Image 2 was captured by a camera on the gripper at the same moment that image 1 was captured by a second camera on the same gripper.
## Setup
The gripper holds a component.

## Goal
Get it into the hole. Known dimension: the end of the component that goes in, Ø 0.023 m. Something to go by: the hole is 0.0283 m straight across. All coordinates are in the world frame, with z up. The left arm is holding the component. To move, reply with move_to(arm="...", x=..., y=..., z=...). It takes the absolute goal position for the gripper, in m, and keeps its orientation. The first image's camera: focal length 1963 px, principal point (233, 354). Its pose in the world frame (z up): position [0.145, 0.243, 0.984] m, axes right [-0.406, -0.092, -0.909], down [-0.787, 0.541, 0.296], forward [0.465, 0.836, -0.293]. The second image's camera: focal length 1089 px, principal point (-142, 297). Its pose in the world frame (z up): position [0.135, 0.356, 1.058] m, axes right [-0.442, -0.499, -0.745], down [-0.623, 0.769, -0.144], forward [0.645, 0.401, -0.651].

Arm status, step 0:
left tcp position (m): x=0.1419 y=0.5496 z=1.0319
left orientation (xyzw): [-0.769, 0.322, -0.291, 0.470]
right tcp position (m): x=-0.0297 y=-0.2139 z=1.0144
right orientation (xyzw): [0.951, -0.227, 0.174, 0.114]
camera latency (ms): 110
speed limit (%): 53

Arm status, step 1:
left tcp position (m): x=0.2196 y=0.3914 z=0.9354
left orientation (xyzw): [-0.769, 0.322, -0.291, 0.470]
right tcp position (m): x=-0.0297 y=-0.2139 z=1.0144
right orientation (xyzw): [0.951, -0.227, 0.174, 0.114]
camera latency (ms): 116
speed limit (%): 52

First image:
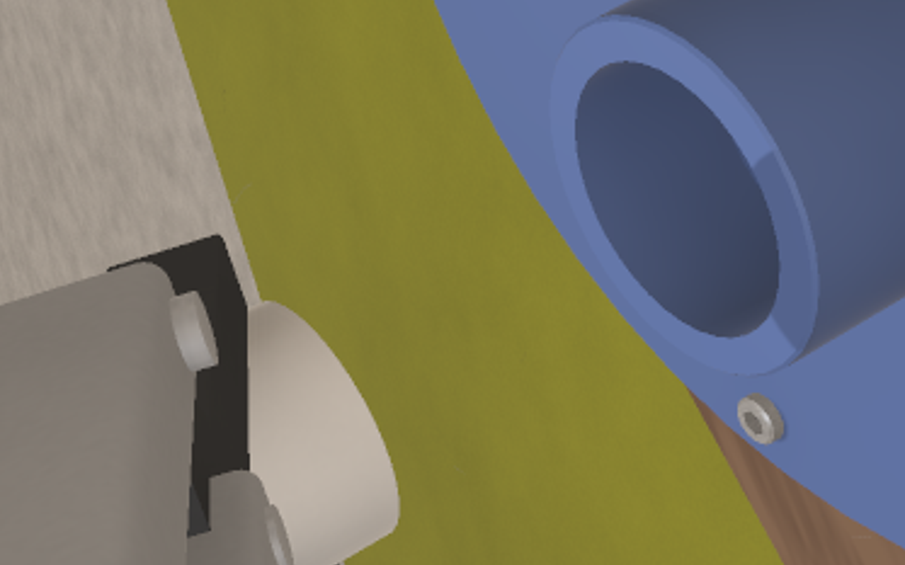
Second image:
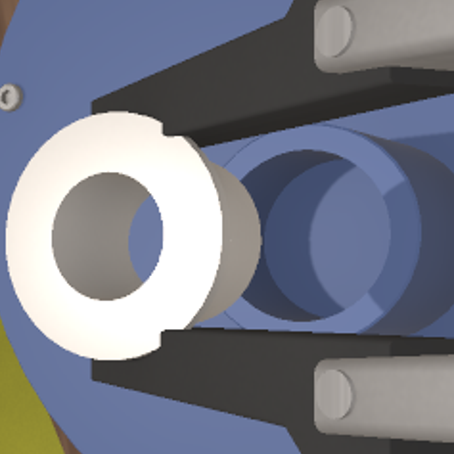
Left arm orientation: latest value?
[-0.769, 0.322, -0.291, 0.470]

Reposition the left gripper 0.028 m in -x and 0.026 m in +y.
move_to(arm="left", x=0.1916, y=0.4174, z=0.9354)

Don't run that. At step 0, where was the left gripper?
x=0.1419 y=0.5496 z=1.0319

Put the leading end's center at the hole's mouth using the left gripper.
move_to(arm="left", x=0.2270, y=0.3870, z=0.8962)
